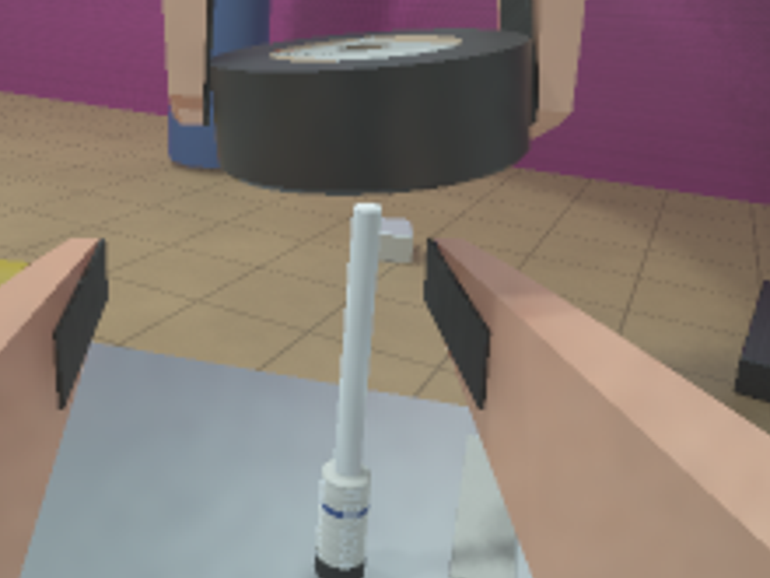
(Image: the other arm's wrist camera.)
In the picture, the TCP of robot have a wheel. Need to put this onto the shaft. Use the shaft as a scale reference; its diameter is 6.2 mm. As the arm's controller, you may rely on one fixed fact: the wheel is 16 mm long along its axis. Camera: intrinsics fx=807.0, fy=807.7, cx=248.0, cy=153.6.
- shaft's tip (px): (367, 205)
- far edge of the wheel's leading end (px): (371, 122)
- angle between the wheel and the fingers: 25 degrees
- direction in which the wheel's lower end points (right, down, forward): [0.09, 0.97, 0.23]
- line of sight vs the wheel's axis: 76 degrees
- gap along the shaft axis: 22.3 mm
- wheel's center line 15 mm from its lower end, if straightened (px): (378, 50)
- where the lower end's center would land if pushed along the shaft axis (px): (358, 295)
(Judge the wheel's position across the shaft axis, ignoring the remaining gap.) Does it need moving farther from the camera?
Yes.
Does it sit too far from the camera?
No.
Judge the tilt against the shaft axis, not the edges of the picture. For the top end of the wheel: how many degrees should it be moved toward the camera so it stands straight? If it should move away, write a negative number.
-3°
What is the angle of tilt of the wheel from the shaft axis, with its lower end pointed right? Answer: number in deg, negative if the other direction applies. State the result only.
7
